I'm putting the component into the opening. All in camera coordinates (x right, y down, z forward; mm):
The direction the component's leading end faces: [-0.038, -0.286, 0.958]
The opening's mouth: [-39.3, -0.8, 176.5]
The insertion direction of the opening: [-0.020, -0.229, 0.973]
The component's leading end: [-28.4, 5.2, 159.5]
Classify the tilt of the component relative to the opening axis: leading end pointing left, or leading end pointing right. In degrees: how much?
1° left

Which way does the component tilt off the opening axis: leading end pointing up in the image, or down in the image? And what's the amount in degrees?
3° up

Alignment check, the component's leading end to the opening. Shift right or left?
left

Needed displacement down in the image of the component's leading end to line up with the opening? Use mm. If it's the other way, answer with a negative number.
-1.9
